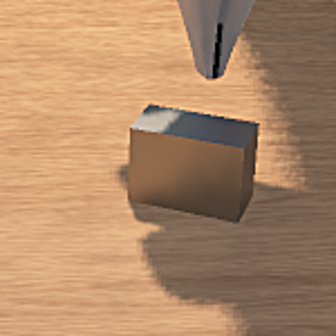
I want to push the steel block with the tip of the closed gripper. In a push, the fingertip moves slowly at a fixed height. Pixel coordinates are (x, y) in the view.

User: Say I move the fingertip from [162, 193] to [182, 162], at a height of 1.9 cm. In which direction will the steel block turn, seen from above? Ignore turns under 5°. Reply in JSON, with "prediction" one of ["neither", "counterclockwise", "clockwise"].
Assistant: {"prediction": "clockwise"}
